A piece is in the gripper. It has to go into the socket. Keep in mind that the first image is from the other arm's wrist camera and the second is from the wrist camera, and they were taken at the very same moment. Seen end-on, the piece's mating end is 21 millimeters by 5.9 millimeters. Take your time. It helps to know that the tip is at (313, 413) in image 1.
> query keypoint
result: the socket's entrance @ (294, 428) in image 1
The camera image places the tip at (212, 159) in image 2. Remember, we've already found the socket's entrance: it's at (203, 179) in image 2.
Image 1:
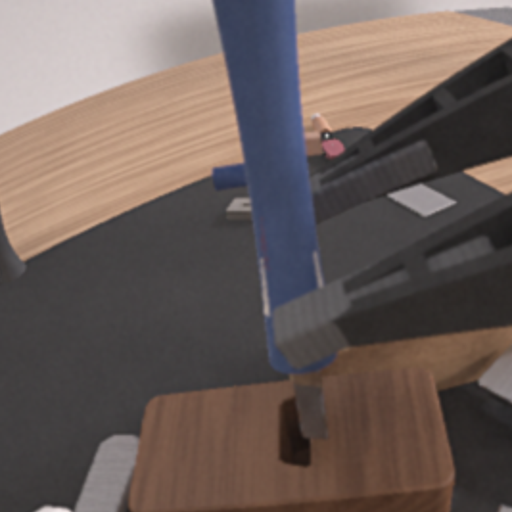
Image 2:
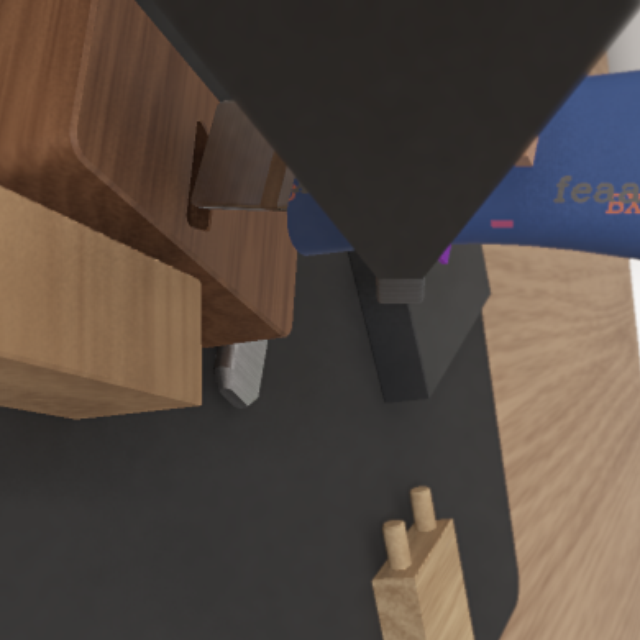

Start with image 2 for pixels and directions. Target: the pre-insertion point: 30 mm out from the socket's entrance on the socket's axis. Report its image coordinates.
(349, 150)

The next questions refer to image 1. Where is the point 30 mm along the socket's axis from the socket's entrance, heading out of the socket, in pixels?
(272, 337)

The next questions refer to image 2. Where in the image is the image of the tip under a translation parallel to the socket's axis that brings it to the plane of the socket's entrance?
(189, 164)

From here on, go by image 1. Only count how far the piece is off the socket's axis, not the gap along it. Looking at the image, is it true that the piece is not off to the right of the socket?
No

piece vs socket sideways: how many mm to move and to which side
5.0 mm, left

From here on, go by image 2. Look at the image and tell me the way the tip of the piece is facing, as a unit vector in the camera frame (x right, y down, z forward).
[-0.91, -0.10, 0.40]

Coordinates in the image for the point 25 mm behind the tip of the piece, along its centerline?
(332, 160)

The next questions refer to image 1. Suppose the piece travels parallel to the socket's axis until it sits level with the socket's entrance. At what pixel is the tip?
(315, 426)

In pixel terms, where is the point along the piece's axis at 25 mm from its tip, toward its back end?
(299, 319)

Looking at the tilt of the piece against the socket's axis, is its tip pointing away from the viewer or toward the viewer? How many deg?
toward, 12.5°

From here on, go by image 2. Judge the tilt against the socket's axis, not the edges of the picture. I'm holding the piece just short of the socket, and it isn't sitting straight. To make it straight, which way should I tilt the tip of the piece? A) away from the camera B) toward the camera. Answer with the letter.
B

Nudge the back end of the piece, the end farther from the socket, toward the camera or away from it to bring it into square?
Away from it
